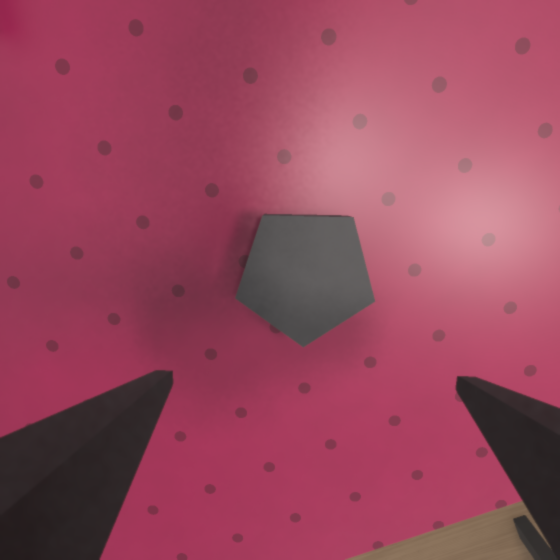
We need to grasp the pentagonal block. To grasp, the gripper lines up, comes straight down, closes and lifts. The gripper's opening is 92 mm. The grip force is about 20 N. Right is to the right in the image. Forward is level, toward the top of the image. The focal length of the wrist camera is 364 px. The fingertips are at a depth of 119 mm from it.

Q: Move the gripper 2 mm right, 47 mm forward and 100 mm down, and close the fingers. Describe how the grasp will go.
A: It's held firmly, and lifts cleanly.
